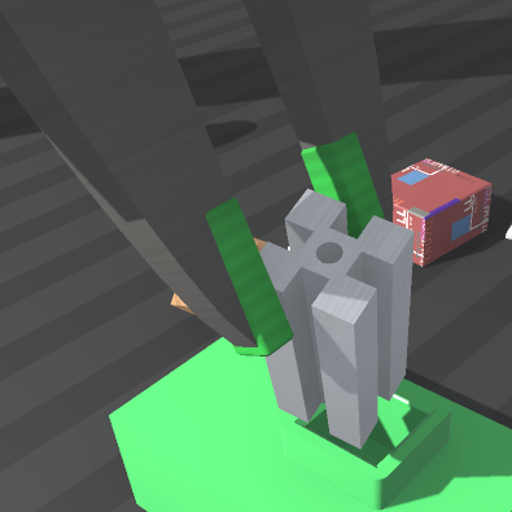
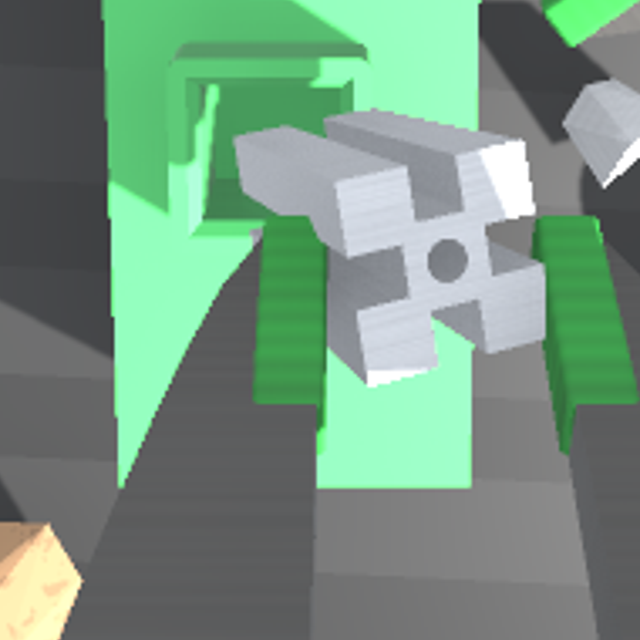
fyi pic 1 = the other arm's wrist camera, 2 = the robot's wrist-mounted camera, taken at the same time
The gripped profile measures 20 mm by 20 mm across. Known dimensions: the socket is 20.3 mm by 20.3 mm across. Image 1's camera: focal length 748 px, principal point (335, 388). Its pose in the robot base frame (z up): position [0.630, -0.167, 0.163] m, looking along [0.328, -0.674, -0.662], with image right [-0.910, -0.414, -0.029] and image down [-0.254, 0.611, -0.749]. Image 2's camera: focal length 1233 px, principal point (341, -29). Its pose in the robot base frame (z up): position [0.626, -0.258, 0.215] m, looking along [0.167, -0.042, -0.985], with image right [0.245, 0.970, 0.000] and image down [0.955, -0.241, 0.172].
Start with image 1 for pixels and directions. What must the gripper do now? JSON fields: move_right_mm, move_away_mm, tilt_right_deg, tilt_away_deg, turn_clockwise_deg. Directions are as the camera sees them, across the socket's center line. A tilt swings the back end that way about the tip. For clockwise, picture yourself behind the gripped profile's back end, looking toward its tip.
{"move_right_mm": 5.4, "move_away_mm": 4.7, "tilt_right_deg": 1, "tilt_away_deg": 21, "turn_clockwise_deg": 8}
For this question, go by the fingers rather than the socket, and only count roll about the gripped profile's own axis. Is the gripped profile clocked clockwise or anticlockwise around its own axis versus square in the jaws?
Anticlockwise
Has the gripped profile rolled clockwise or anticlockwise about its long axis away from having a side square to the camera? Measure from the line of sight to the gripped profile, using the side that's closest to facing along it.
Clockwise
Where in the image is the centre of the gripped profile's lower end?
(342, 391)
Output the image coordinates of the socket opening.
(367, 414)
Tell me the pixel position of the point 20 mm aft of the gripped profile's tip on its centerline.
(337, 342)
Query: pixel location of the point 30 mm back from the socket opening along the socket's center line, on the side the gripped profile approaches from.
(366, 307)
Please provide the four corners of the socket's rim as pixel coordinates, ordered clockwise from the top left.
(304, 420), (358, 374), (428, 408), (376, 460)
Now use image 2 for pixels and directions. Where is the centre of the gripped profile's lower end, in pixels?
(317, 194)
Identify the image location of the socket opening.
(270, 158)
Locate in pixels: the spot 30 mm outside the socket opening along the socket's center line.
(255, 238)
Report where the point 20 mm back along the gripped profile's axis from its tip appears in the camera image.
(362, 217)
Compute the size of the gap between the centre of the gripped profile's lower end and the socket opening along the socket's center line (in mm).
11.5
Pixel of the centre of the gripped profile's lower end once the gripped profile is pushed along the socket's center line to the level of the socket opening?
(318, 167)
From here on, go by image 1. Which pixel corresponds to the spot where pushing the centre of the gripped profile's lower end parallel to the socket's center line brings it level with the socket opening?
(343, 429)
